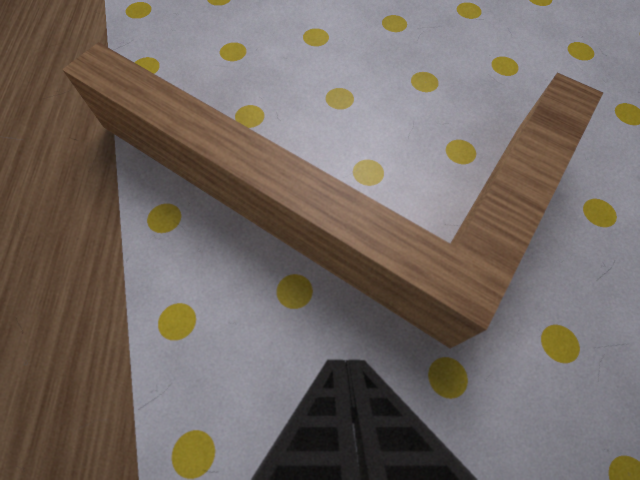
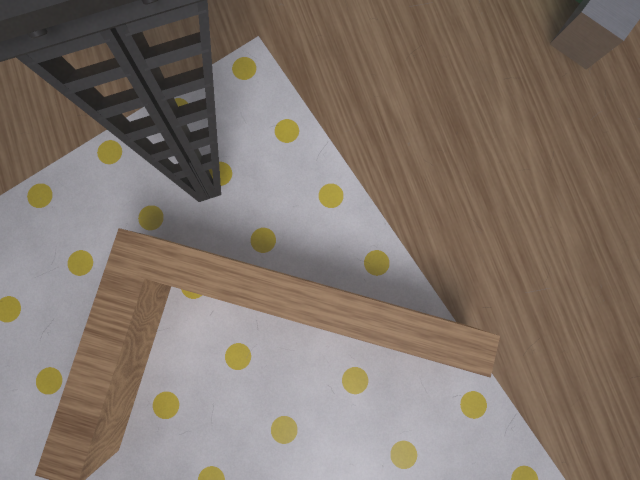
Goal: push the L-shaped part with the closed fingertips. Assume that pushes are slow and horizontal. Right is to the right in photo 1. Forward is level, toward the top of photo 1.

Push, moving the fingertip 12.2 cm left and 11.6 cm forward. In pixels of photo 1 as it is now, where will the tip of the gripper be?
(52, 82)

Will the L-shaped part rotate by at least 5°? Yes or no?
No

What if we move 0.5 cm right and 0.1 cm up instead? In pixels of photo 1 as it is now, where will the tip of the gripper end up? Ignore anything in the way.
(361, 366)

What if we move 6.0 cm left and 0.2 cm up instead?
(147, 365)
